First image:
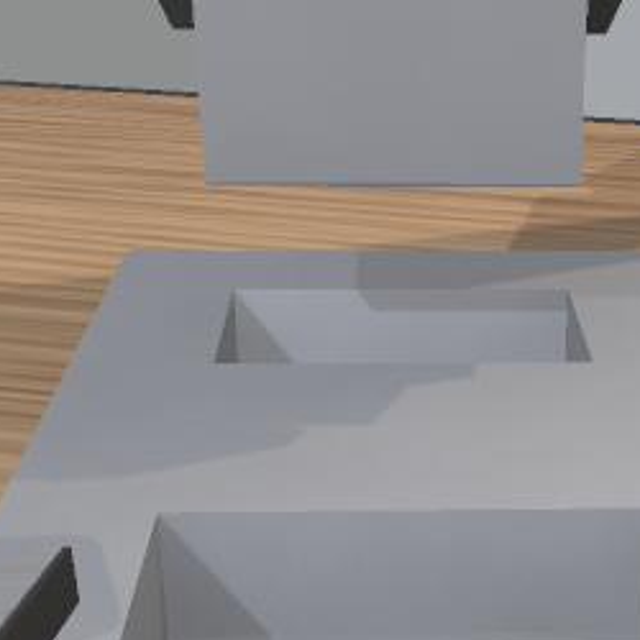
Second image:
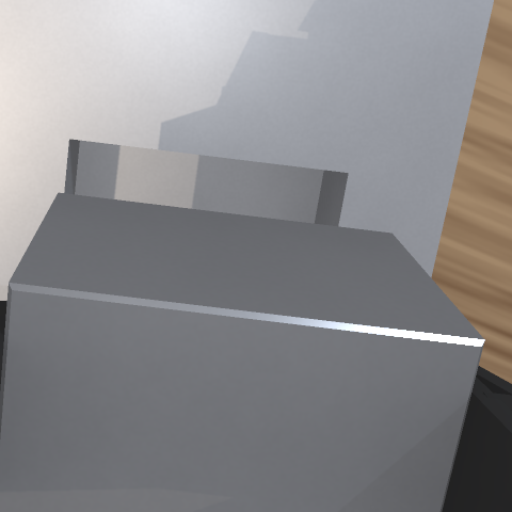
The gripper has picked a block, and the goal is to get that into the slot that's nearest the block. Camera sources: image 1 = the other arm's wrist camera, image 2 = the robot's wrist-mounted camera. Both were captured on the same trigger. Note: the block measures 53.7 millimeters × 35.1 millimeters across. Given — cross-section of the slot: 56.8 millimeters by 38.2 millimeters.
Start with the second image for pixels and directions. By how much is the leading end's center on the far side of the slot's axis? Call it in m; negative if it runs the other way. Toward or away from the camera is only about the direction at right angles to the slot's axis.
0.0003

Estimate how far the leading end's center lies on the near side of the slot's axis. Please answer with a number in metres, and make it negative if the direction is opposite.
-0.0003

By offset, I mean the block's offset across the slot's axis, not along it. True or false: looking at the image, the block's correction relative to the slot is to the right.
False

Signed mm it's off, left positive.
-1.3 mm

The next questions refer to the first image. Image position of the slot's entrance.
(403, 324)

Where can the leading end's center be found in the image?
(393, 160)

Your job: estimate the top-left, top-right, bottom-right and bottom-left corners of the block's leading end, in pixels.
(228, 136), (553, 138), (575, 187), (209, 185)

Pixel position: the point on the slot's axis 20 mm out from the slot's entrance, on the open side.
(402, 198)

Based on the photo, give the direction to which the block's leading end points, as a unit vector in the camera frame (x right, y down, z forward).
[-0.02, 0.89, 0.46]

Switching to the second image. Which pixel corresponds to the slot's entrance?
(196, 243)

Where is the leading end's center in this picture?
(210, 310)

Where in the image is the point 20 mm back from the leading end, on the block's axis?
(219, 390)

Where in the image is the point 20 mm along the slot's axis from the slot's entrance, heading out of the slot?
(200, 292)

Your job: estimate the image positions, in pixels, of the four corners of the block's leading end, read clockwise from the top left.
(61, 195), (386, 234), (348, 418), (44, 382)

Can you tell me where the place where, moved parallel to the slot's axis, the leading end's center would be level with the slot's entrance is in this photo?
(202, 244)

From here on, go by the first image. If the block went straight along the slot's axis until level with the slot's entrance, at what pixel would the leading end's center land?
(395, 324)

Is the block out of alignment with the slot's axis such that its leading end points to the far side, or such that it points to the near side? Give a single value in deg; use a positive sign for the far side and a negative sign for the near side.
-0.1

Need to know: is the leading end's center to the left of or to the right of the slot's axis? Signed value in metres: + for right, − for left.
-0.0013

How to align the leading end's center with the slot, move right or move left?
right
